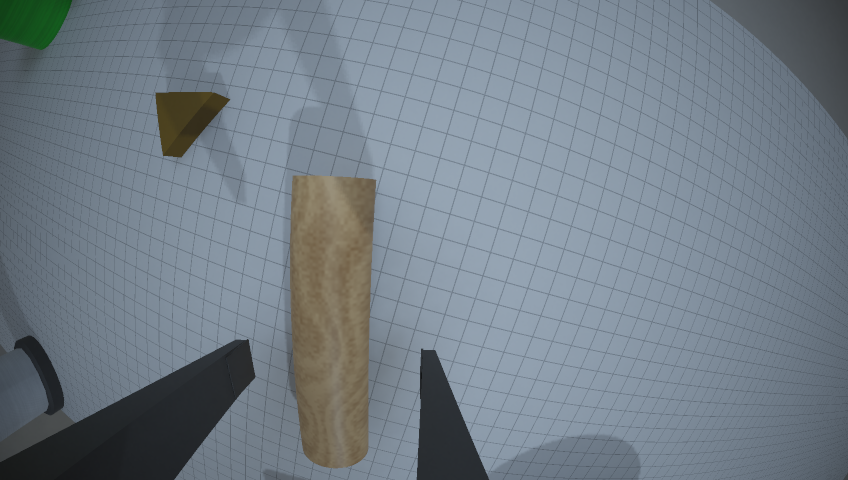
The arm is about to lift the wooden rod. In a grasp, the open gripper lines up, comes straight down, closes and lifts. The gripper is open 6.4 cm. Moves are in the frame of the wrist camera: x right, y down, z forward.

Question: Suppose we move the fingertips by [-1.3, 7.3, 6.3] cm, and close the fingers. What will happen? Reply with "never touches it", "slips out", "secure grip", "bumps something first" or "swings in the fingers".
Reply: secure grip

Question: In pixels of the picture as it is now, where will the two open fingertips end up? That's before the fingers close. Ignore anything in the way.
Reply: [294, 434] and [399, 443]

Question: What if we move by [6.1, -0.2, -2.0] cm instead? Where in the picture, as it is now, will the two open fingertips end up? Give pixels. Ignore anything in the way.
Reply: [409, 385] and [611, 372]

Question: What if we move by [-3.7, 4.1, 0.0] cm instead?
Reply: [195, 433] and [327, 459]

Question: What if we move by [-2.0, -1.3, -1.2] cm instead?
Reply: [188, 327] and [355, 341]

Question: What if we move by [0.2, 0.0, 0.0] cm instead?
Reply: [256, 359] and [427, 369]
